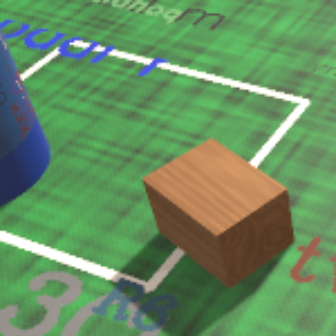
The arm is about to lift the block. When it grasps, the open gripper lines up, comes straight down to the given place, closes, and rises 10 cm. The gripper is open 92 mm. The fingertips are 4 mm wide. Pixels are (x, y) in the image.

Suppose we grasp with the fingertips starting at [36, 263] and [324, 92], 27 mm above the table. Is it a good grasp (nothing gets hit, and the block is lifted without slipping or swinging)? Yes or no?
No
